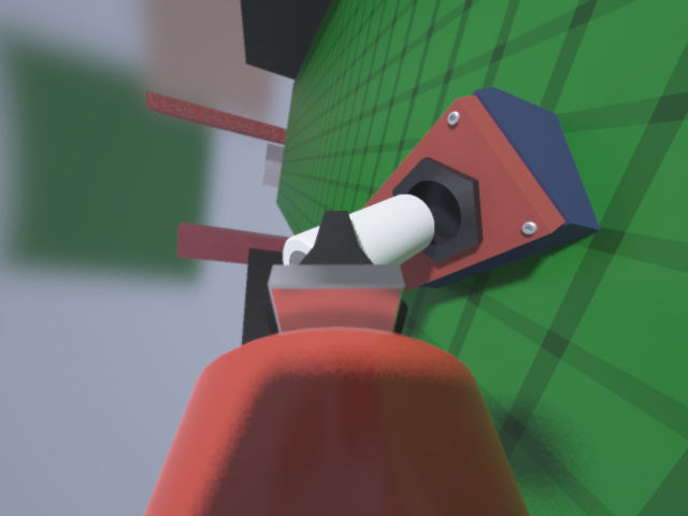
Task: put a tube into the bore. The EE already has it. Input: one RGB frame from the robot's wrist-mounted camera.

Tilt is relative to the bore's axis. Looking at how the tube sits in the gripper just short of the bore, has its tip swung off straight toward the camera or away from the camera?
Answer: Its tip has swung 9° away from the camera.

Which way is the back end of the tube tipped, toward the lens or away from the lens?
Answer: Toward the lens

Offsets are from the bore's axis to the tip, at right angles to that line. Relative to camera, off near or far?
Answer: Far

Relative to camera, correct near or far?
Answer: Near

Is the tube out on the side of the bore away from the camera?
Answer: Yes
